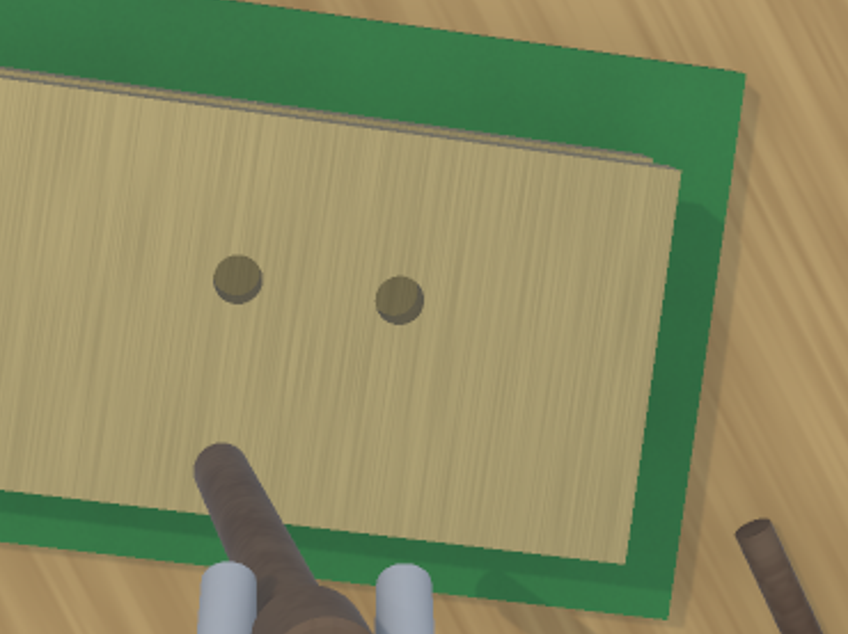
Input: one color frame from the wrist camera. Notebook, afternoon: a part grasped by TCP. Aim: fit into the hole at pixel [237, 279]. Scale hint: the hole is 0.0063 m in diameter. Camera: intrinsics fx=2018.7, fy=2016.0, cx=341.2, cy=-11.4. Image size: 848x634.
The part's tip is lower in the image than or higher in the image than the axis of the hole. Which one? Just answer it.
lower

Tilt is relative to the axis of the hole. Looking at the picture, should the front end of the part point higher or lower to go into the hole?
higher

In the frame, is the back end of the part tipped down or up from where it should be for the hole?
up

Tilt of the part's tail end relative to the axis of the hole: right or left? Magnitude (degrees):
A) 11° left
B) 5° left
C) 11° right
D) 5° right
D

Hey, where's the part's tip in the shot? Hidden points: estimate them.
[221, 470]

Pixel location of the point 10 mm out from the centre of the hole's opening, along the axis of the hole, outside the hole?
[240, 292]

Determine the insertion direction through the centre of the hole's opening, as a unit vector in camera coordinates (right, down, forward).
[-0.08, -0.02, 1.00]

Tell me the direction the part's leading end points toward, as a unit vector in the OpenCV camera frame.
[-0.17, 0.02, 0.99]

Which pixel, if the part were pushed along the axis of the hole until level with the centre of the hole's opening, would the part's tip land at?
[211, 362]
